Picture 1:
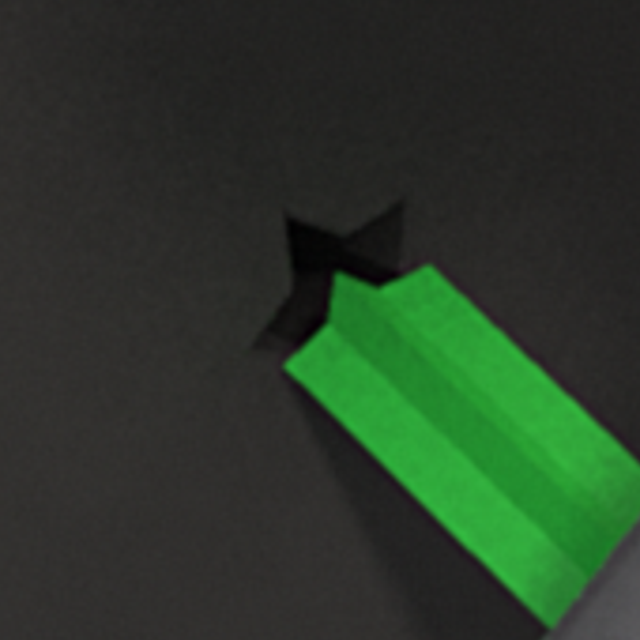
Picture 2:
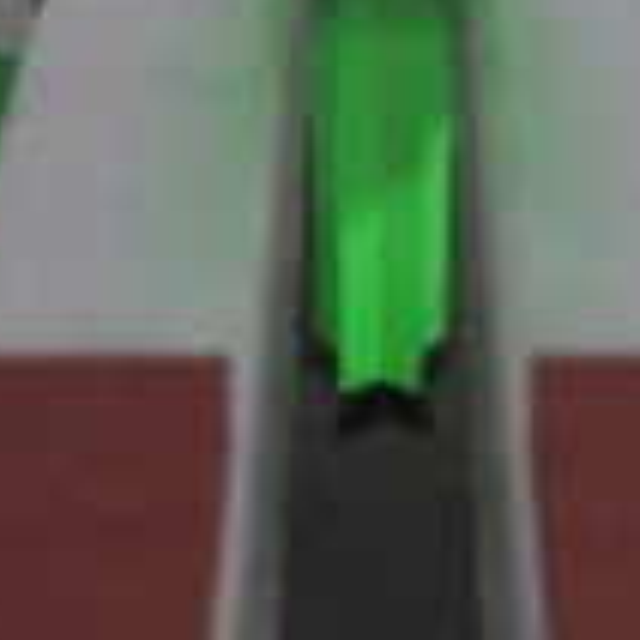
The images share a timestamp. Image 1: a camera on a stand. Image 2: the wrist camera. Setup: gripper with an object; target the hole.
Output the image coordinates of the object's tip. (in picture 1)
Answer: (366,334)
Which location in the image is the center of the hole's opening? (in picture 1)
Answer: (350,301)
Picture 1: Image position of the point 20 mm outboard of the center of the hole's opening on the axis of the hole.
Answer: (606,420)
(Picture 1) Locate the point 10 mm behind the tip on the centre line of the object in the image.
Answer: (488,451)
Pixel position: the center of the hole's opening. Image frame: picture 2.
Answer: (380,374)
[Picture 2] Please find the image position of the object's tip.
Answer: (381,349)
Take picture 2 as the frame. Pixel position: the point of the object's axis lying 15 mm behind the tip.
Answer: (381,192)
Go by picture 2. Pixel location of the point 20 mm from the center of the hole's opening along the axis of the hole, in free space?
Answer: (391,247)
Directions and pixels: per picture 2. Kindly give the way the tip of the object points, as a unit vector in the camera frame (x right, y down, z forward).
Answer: [-0.01, 0.79, 0.62]
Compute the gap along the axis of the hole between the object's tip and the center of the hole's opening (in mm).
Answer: 1.4
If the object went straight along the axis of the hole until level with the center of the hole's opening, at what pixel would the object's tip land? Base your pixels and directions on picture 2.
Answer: (380,357)
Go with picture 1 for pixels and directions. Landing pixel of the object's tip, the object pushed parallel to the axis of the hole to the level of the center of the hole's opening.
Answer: (350,326)
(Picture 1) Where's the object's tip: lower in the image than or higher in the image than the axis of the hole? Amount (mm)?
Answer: 1.1 mm lower
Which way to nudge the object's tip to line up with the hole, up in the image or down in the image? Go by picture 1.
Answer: up
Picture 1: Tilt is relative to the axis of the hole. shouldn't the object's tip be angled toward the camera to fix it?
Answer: no
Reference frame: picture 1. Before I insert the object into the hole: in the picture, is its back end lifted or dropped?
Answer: Dropped
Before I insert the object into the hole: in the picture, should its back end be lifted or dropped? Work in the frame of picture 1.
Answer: Lifted
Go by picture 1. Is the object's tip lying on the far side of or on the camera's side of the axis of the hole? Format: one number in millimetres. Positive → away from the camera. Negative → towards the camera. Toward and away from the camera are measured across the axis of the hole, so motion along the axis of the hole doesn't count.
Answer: +0.5
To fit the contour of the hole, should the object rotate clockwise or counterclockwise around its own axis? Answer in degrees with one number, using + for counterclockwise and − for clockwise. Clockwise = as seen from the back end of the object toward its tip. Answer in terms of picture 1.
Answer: +5
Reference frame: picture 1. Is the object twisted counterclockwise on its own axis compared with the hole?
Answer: no
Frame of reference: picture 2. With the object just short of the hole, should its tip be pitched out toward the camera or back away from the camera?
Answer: Back away from the camera
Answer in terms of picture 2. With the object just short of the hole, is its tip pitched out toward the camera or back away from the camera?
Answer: Out toward the camera
